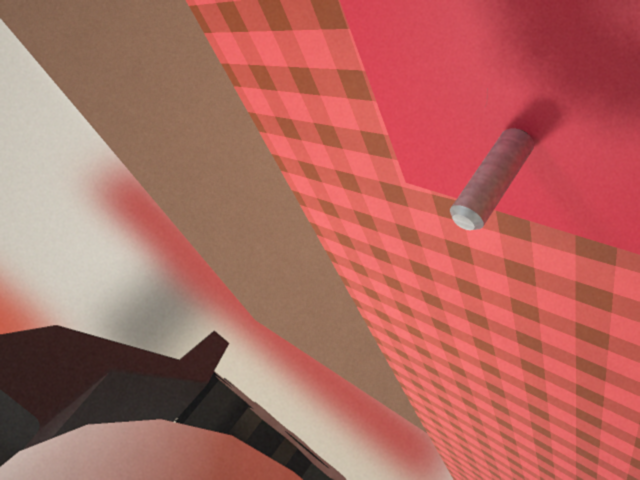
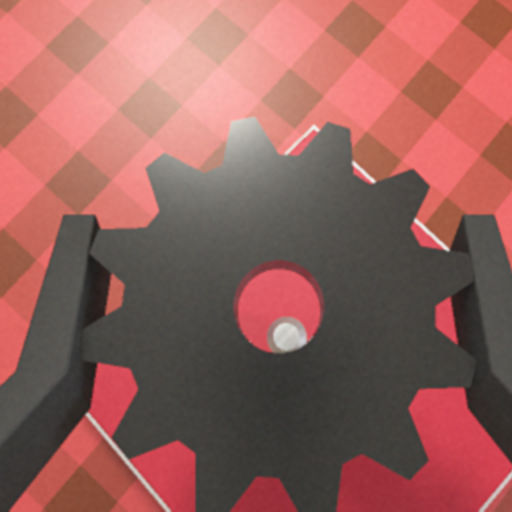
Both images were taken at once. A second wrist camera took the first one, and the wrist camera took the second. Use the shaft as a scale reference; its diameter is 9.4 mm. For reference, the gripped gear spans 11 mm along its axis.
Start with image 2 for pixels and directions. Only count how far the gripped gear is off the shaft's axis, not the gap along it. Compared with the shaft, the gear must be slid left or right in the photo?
Left

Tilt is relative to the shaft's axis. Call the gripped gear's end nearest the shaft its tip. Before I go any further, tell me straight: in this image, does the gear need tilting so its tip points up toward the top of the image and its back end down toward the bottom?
No

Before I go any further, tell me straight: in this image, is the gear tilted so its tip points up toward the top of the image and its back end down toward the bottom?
Yes

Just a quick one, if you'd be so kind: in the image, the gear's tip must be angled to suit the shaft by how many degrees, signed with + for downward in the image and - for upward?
+2°

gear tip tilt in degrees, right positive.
-2

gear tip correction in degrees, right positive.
2
